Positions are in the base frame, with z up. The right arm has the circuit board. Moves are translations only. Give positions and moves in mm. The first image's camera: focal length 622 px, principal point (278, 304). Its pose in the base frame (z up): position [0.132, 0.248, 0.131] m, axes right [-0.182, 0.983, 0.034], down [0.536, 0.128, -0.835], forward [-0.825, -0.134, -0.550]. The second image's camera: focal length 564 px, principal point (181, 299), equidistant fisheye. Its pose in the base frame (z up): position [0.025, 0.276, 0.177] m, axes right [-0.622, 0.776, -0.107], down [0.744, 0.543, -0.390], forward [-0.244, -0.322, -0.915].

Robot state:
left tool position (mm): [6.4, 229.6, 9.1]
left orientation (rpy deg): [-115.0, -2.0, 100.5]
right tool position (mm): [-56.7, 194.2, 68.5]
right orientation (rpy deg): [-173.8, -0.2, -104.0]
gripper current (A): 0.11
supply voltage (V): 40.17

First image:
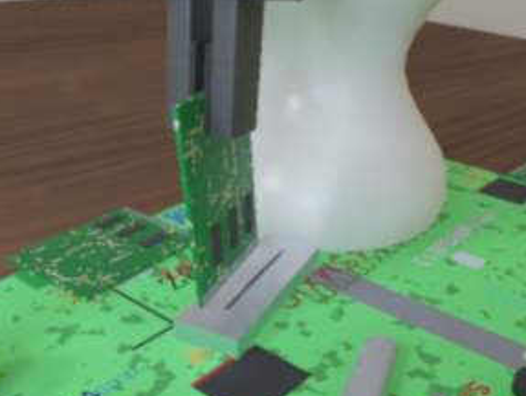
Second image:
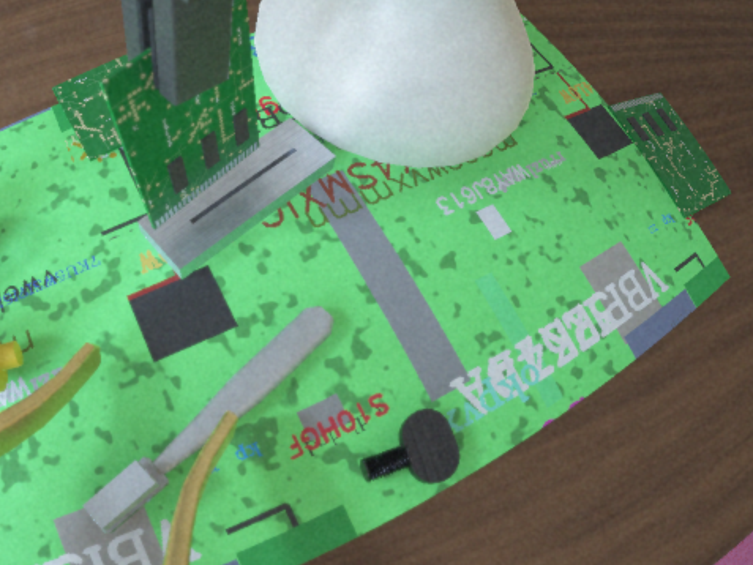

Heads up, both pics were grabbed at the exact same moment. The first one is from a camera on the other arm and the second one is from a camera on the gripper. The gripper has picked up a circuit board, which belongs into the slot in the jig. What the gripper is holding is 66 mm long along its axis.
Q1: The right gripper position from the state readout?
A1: [-56.7, 194.2, 68.5]

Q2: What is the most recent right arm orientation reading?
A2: [-173.8, -0.2, -104.0]
